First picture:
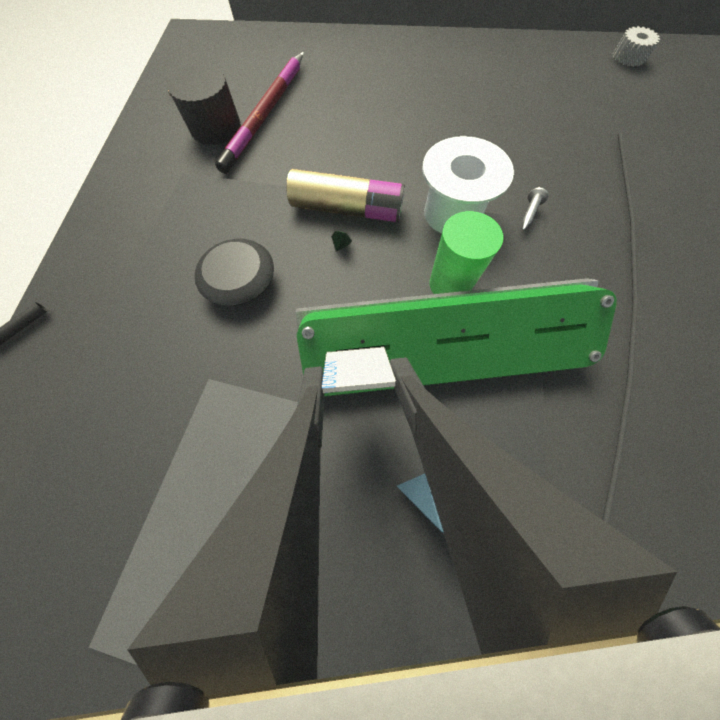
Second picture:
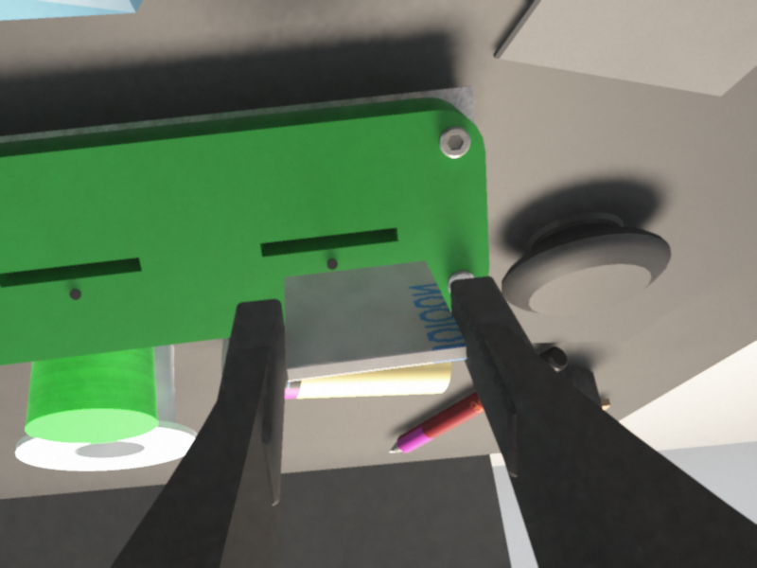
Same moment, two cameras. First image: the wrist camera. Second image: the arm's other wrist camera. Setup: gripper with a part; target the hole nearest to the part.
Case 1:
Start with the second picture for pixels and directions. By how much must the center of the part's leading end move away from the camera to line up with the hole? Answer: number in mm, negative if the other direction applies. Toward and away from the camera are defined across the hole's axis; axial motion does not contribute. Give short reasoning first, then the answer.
The second picture: leading end at (355, 274), hole at (329, 242)
The first picture: leading end at (355, 352), hole at (363, 349)
Let g be the gap along the axis, d the offset away from the second picture's camera, and s the offset to the right in the second picture
s ≈ 3.6 mm
In the second picture it looks 5.8 mm out along the axis: 0.33 g + 0.94 d - 0.04 s = 5.8
In the first picture it looks 0.3 mm out along the axis: 0.36 g - 0.93 d - 0.07 s = 0.3
Solving: g = 9.4 mm, d = 3.0 mm
So: -3.0

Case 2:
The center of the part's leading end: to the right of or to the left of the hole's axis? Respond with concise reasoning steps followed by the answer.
Leading end at (355, 274), hole at (329, 242)
Gap along the axis ≈ 9.4 mm
Pushed straight in, it lands at (352, 254)
Its miss has a component of 20.2 px to the right
Scale that way ≈ 5.58 px/mm
Offset = 20.2 / 5.58 = 3.6 mm
So: Right

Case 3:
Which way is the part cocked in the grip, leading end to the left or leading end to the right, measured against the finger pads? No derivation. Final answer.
Left

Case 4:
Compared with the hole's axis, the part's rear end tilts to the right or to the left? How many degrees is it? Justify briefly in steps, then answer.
Leading end at (355, 274)
30 mm back along its center line: (376, 356)
If it were straight, that would be at (371, 356)
The difference has a component of 4.3 px to the right
At about 7.5 px/mm, that's 4.3 / 7.5 = 0.6 mm
Its rear end leans asin(0.6 / 30) = 1° that way, so its leading end points to the left
So: Right, 1°
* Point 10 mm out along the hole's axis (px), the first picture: (365, 358)
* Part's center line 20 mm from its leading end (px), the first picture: (357, 371)
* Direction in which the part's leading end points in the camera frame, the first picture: [-0.05, -0.38, 0.92]
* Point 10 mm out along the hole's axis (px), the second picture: (332, 262)
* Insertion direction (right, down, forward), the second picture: [-0.09, -0.38, 0.92]
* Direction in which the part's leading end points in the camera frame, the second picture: [-0.11, -0.38, 0.92]
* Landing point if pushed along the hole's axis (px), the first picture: (354, 344)

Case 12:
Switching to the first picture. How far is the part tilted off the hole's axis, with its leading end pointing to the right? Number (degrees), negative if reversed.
1

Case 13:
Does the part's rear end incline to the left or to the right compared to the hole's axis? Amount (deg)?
Left, 1°
